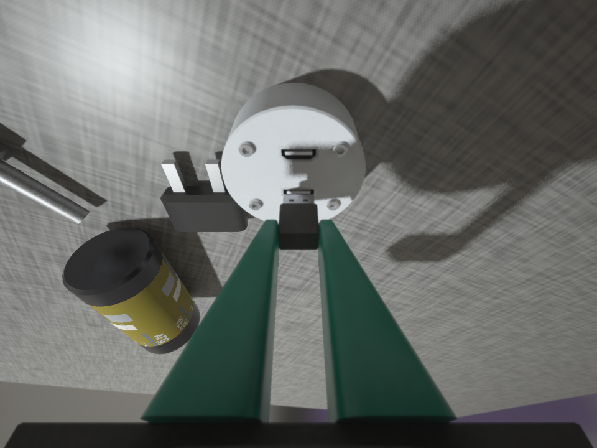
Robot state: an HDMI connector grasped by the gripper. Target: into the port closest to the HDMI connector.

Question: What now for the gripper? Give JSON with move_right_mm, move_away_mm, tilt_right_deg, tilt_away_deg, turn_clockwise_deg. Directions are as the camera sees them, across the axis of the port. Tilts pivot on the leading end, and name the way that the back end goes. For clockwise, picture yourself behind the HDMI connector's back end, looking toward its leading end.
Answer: {"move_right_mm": 0.0, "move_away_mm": -0.1, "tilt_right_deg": 0, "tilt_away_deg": 0, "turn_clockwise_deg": 0}
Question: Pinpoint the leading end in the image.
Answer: [298, 197]
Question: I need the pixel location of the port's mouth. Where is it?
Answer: [298, 193]
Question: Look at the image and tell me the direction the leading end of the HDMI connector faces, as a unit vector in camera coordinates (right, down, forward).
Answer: [0.00, -0.72, 0.69]
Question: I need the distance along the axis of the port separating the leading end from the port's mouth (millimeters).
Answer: 3.1
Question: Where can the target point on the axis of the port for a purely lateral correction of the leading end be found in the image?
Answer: [298, 197]
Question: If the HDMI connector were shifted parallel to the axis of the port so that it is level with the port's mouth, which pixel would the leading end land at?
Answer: [298, 193]
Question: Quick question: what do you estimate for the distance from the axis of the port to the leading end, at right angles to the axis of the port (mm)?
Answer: 0.1
